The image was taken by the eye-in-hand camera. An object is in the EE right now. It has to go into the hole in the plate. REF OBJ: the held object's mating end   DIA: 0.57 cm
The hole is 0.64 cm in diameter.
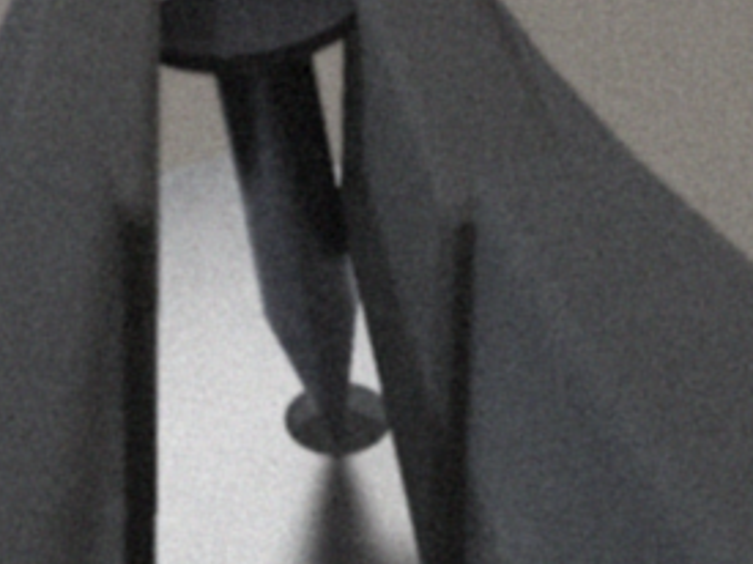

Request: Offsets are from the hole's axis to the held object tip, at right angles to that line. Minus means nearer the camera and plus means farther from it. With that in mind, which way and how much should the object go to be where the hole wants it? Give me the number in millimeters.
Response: +1.8 mm

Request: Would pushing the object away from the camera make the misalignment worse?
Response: No

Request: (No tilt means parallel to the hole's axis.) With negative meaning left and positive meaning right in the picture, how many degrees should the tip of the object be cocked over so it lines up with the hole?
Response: -5°
